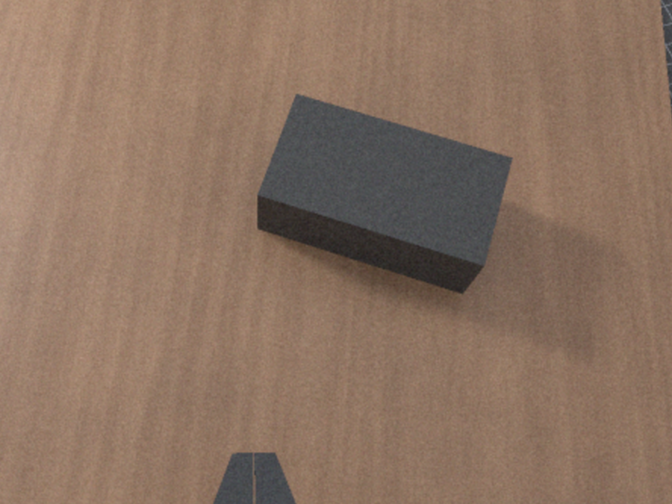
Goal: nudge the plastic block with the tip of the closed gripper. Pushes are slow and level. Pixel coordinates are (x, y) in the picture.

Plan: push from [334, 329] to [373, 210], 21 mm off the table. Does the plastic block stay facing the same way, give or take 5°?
Yes

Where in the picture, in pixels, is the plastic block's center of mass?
[380, 194]
